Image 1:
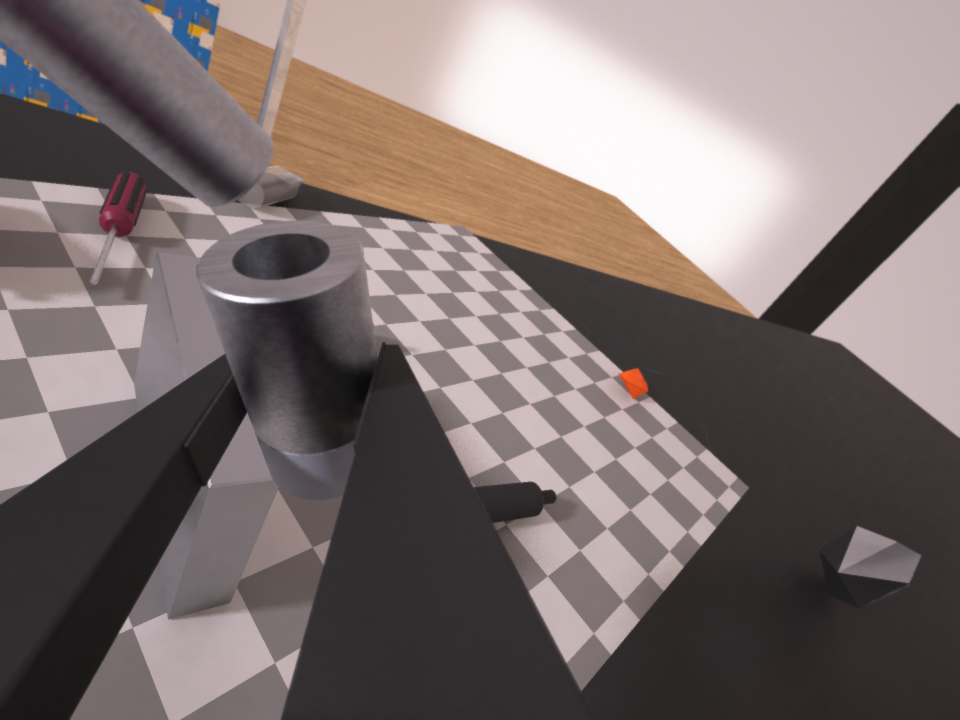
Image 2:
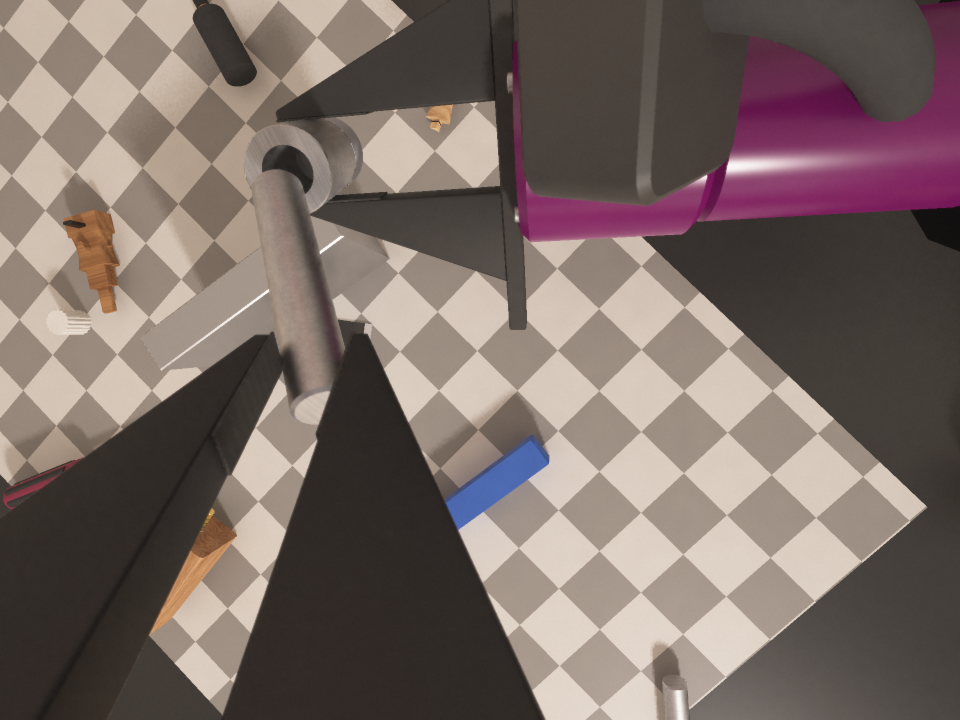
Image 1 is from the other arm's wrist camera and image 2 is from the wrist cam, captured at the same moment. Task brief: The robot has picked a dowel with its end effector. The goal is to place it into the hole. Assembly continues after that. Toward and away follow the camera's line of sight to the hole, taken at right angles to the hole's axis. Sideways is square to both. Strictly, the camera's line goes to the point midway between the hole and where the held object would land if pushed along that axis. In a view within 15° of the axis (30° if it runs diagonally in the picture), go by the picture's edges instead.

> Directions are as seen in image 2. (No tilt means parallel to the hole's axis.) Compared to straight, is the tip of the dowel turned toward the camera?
No
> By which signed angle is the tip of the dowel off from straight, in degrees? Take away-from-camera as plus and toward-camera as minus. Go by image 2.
+9°
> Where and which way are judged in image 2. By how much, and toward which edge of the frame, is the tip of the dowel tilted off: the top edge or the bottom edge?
33° toward the top edge
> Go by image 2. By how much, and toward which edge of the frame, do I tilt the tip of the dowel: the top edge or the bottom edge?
33° toward the bottom edge
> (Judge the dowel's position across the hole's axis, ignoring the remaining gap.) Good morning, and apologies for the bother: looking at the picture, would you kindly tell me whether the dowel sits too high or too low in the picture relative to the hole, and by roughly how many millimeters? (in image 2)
Too low, by 2.6 mm
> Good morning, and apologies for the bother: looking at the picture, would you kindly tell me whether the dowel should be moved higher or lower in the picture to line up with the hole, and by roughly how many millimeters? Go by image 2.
Higher, by 2.6 mm
